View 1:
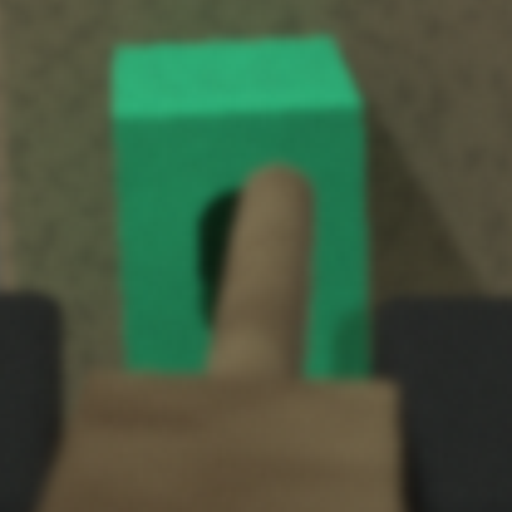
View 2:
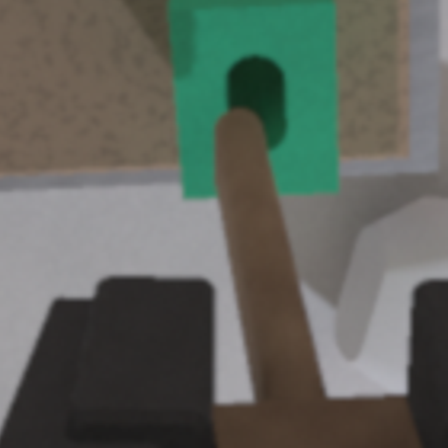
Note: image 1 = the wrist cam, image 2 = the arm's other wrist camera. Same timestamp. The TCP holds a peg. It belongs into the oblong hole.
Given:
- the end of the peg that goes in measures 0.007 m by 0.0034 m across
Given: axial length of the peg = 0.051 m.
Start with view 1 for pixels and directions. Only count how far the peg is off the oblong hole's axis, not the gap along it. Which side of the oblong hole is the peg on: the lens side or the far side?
the lens side
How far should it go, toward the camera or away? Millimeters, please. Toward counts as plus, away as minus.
-2.0 mm
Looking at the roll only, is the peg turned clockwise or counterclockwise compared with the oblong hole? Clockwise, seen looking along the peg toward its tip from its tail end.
Clockwise
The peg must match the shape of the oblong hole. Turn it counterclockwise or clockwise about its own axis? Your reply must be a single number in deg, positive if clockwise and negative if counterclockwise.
-3
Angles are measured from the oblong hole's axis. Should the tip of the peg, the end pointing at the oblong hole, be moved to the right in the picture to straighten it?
No
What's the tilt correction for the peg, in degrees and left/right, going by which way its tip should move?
5° left
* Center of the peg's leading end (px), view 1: [277, 238]
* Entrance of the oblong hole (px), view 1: [243, 268]
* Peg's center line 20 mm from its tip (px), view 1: [258, 371]
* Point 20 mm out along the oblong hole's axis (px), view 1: [266, 401]
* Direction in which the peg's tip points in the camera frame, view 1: [0.09, -0.22, 0.97]
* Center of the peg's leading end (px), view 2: [237, 152]
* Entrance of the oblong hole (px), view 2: [256, 105]
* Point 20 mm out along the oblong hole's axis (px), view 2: [261, 249]
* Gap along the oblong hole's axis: 0.0031 m
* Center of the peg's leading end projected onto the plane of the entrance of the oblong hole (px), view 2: [237, 133]
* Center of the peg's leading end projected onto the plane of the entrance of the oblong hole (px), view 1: [273, 222]
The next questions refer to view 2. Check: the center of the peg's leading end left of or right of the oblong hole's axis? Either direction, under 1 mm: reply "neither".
Left
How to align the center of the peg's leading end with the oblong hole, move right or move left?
Right
